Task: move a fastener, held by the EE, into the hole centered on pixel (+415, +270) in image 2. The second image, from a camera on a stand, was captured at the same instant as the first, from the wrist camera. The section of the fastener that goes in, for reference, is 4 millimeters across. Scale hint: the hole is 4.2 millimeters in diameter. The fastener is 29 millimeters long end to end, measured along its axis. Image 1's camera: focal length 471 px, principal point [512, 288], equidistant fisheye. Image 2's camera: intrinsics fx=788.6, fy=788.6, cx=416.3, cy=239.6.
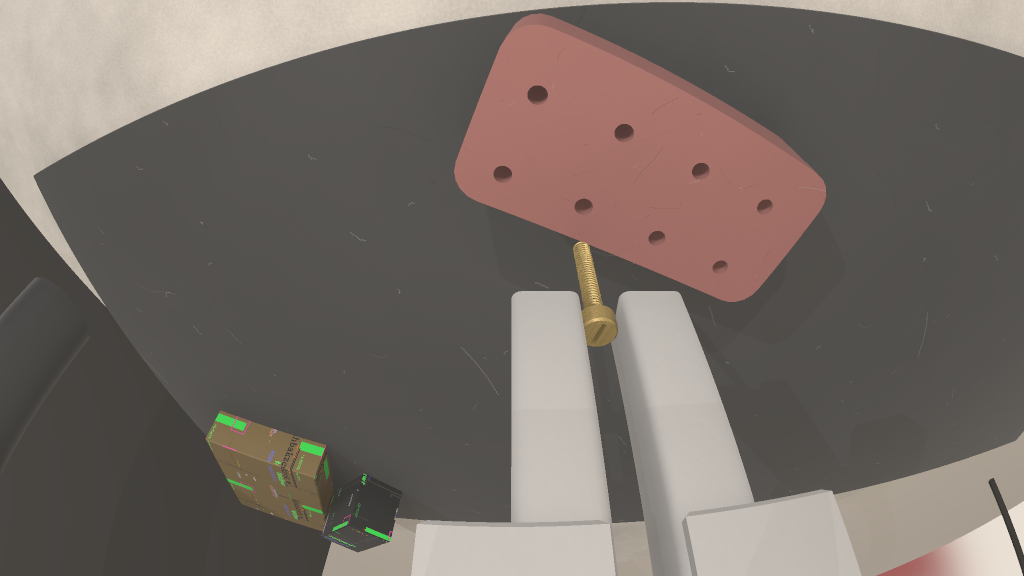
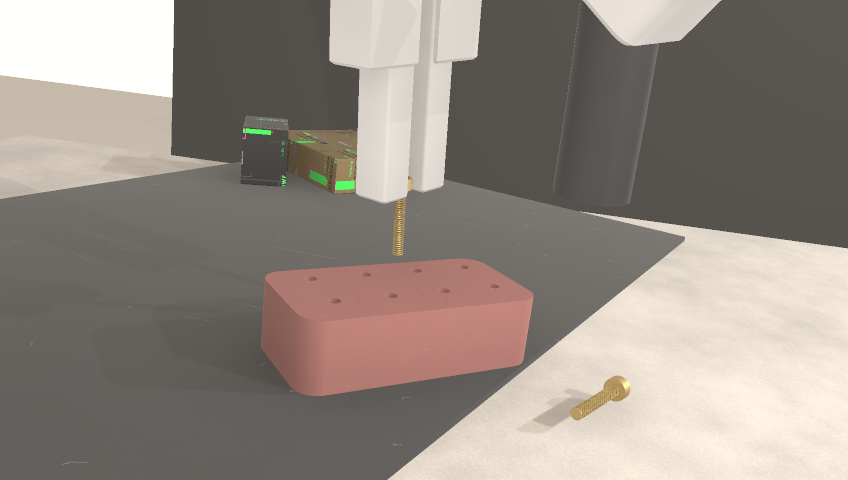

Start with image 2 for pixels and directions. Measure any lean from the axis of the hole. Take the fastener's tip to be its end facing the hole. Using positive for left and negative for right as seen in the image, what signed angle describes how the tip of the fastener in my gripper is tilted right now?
-3°
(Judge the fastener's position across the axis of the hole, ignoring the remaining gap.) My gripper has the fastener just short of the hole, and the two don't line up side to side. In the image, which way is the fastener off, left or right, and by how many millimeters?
Left, 7.1 mm
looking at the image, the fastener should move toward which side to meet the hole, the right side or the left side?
the right side
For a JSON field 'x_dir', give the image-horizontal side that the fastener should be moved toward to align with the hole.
right
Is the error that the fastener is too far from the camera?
Yes
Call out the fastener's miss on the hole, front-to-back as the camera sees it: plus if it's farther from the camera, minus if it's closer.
+5.6 mm
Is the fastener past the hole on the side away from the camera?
Yes
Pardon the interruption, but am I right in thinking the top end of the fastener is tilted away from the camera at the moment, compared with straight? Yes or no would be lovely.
No
